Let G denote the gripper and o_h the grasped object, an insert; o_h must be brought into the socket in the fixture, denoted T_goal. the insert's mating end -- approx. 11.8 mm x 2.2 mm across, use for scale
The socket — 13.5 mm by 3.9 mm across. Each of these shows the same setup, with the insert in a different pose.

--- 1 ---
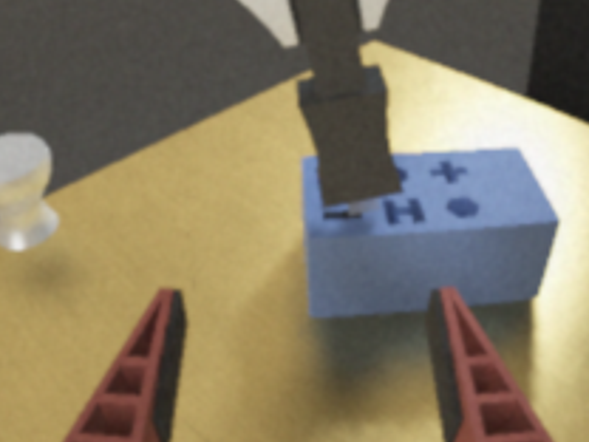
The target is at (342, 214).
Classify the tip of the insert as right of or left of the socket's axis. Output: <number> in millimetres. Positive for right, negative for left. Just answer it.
8.1

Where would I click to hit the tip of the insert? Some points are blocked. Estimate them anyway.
(364, 210)

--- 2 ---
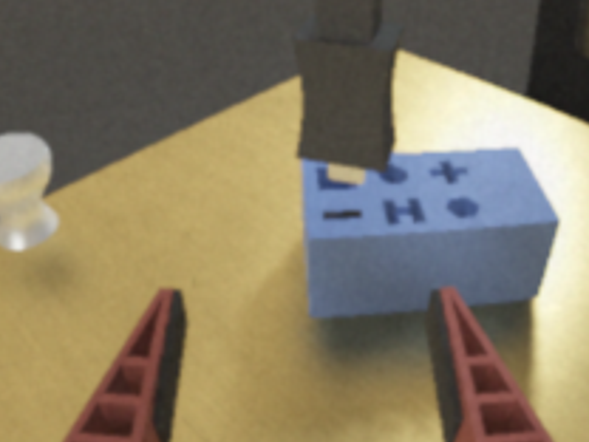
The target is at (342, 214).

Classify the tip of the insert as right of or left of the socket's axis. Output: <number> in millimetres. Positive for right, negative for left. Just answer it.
1.1

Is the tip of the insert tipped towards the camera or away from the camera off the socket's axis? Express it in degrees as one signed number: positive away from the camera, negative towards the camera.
0

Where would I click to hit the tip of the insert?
(346, 179)
